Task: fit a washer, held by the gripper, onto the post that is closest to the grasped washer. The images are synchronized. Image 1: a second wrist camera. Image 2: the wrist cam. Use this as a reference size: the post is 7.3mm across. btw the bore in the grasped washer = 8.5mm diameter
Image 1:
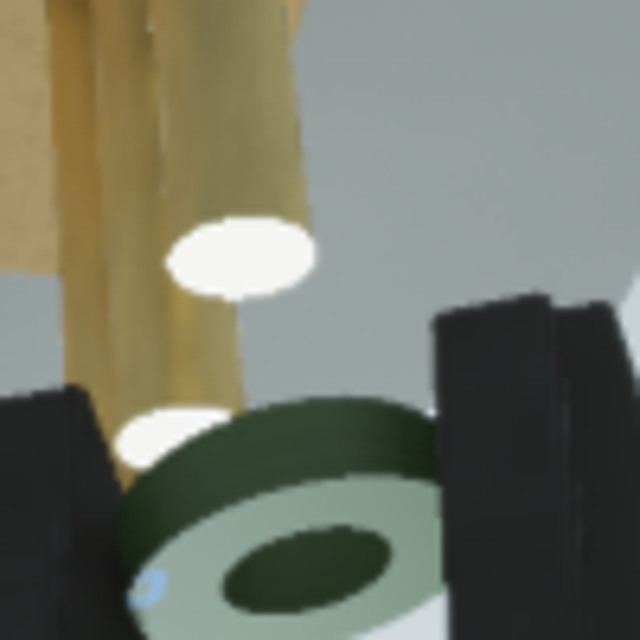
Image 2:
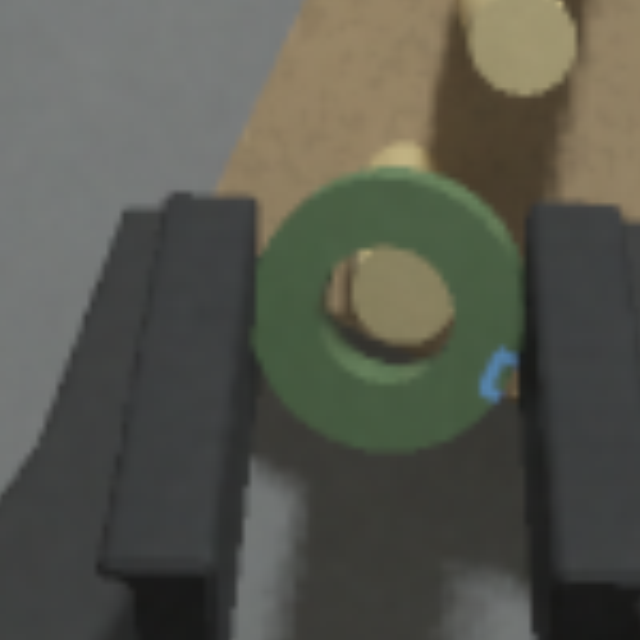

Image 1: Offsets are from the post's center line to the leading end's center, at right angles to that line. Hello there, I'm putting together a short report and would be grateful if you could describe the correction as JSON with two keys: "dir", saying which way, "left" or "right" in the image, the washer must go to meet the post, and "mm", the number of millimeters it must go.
{"dir": "left", "mm": 1.1}
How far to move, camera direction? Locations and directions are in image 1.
2.0 mm toward the camera.
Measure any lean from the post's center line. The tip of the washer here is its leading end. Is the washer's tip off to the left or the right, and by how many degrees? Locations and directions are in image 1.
The left, 7°
